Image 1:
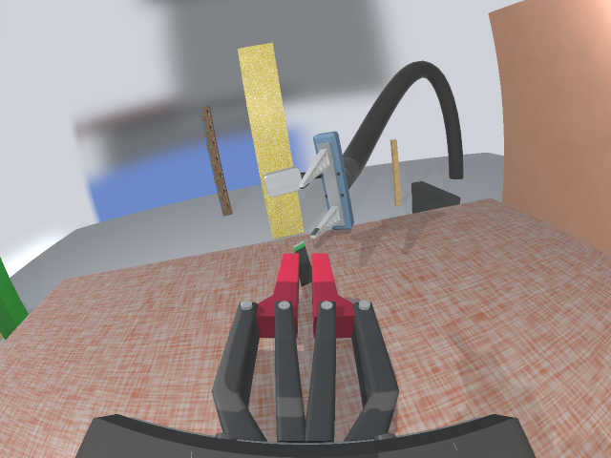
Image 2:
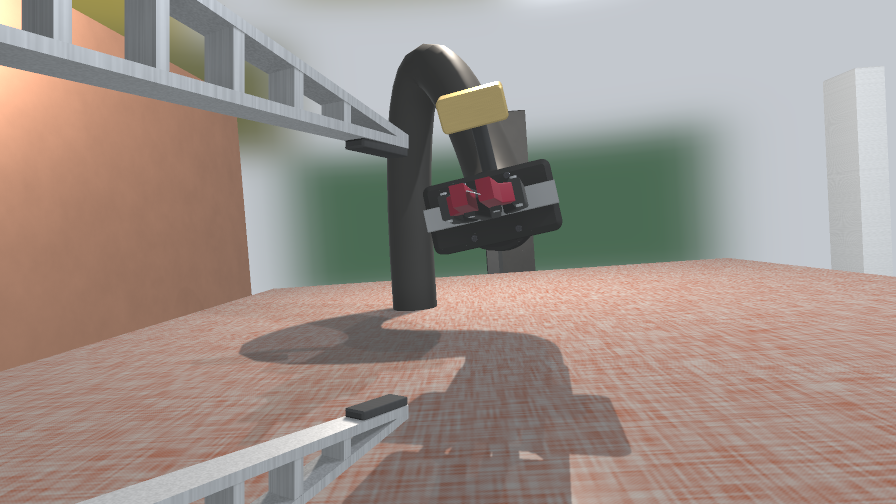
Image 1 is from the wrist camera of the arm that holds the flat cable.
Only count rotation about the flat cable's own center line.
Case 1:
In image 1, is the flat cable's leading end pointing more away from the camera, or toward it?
Away

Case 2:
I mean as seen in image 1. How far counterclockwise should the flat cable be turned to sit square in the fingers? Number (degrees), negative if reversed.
-27.7

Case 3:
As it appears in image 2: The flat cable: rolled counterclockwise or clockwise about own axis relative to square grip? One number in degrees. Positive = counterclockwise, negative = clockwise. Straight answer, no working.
-27.7
